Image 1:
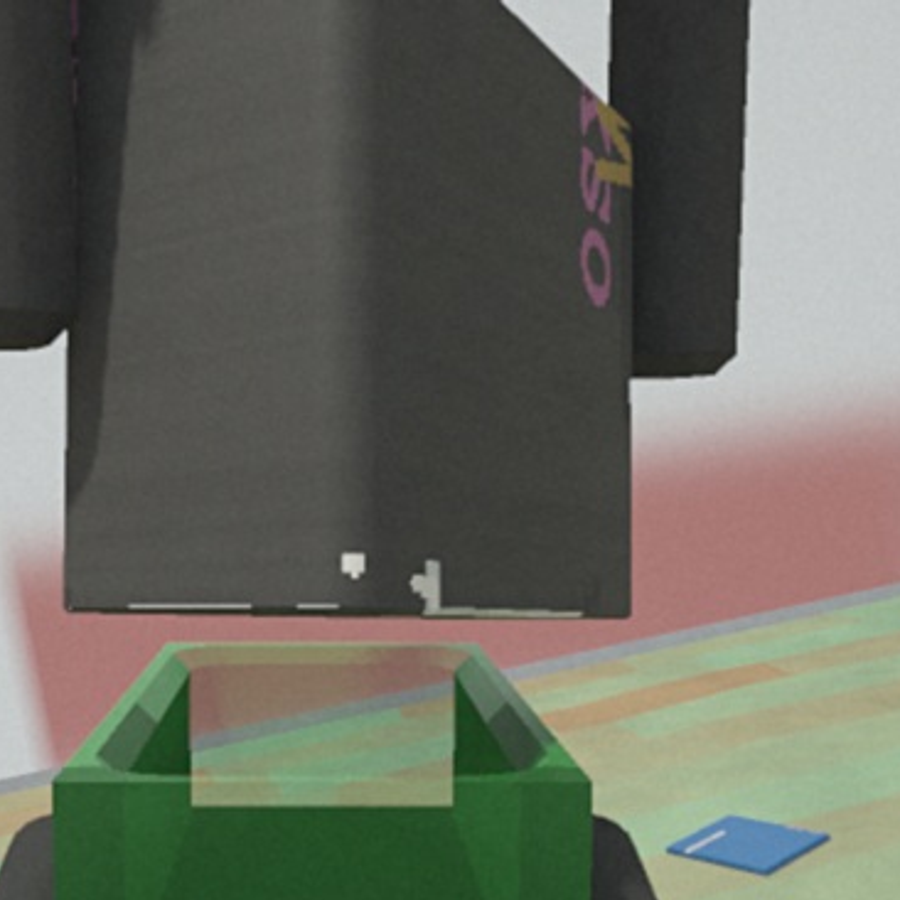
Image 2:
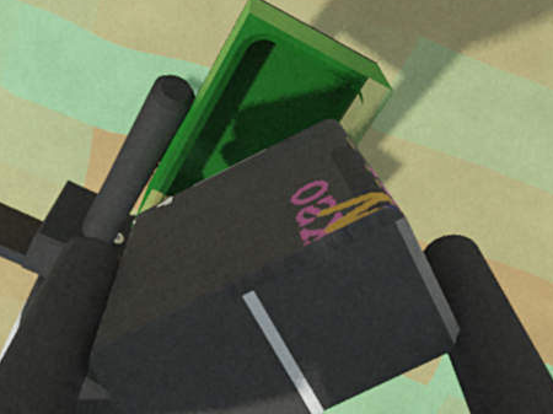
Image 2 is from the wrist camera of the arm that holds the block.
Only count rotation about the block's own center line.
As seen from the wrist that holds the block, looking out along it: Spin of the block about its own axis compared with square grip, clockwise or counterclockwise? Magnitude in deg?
Counterclockwise, 26 deg

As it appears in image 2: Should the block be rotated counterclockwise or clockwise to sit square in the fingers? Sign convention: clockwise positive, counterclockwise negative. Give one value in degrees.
+26

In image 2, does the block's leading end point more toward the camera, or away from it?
Away

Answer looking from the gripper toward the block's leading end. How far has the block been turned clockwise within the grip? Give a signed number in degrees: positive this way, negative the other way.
-26
